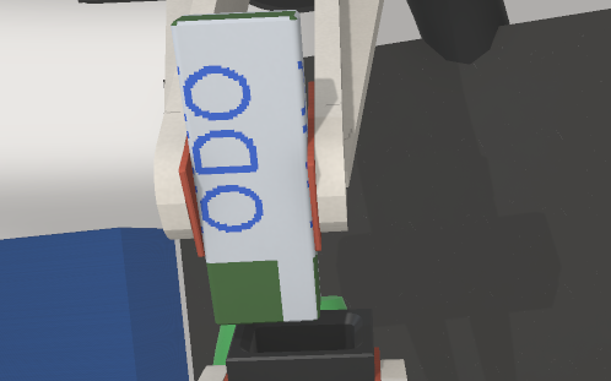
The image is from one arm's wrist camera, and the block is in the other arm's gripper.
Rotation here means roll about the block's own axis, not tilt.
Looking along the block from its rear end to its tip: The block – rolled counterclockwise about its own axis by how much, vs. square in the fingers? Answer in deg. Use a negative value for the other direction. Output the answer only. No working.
0.0
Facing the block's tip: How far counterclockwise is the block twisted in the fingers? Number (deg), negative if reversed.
0.0
